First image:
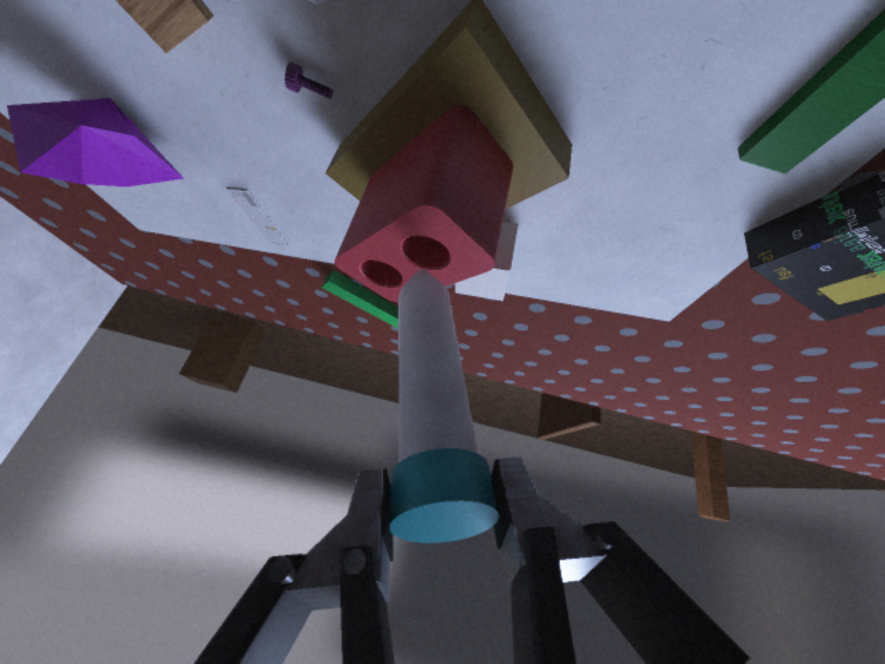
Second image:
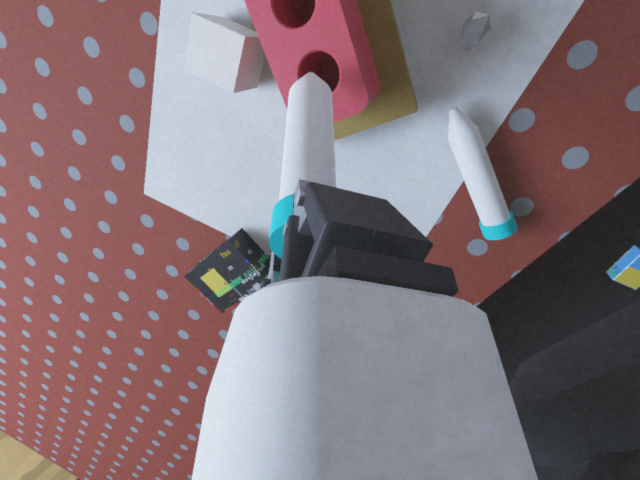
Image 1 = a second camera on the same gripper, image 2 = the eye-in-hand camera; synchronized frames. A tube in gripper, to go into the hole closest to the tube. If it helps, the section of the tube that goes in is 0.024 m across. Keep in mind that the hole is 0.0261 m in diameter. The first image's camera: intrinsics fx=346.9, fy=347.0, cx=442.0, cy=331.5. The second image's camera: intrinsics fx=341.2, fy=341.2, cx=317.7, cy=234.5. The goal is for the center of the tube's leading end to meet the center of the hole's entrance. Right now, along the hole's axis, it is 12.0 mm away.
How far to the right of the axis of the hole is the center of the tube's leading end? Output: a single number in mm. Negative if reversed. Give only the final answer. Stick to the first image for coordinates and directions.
1.2
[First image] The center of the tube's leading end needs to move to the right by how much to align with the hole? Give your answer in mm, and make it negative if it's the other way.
-1.2
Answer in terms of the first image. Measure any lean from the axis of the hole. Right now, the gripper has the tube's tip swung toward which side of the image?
Left
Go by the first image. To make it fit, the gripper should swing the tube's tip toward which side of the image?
Right
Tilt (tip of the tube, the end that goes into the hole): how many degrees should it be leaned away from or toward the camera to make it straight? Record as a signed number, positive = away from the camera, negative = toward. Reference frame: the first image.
-27°
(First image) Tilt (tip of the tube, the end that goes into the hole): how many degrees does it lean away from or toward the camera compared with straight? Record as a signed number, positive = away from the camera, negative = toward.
27°
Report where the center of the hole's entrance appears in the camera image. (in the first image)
(425, 253)
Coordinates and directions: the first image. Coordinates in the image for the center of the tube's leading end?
(421, 273)
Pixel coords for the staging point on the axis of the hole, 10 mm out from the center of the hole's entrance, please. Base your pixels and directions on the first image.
(420, 269)
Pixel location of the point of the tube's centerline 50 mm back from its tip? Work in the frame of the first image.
(427, 340)
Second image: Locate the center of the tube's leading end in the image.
(311, 77)
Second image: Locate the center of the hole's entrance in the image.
(318, 75)
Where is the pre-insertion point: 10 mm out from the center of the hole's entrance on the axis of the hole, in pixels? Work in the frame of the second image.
(314, 76)
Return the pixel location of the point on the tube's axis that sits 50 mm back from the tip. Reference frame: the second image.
(309, 129)
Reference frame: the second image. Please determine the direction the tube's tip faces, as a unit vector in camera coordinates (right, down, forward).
[0.00, -0.80, 0.60]
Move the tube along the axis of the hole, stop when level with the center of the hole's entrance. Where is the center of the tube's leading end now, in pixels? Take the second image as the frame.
(316, 75)
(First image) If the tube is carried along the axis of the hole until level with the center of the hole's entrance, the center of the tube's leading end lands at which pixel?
(427, 255)
